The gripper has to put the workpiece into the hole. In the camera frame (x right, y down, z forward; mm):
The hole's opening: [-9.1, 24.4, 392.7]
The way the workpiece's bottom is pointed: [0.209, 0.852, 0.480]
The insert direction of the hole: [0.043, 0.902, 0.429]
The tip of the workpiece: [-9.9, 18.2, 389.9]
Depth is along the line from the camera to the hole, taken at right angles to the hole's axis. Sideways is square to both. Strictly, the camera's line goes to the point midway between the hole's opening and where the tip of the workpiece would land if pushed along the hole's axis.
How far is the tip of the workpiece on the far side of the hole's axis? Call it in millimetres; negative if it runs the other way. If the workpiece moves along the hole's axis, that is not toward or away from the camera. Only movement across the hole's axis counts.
+0.2

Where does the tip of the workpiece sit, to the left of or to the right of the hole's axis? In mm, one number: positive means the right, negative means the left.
-0.4

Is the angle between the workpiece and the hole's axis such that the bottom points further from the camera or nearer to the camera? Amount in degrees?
3.4° further

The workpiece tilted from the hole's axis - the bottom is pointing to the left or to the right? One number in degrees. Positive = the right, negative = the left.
+9.8
